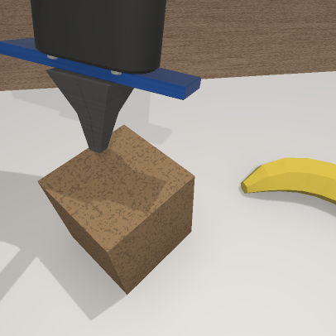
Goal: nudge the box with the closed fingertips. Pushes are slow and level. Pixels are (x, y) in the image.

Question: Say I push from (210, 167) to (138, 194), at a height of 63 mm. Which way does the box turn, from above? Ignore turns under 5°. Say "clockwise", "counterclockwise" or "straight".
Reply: clockwise
